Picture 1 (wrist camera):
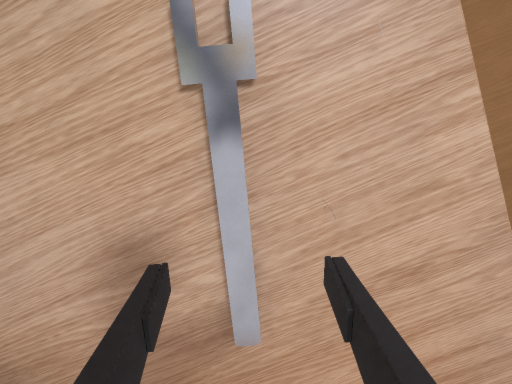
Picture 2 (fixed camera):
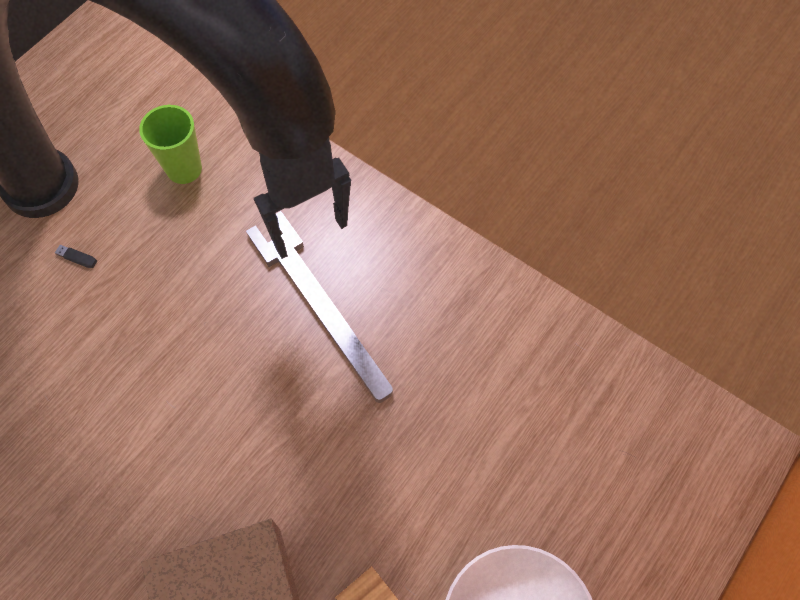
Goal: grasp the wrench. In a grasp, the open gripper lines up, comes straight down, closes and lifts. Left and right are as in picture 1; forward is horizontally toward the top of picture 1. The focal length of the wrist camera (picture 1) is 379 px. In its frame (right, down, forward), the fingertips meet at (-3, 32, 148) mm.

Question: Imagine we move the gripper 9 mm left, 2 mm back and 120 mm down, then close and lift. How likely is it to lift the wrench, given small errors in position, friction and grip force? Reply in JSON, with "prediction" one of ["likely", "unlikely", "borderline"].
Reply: {"prediction": "borderline"}

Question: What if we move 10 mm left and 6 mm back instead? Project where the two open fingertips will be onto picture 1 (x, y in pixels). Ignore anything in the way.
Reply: (145, 289) and (297, 283)
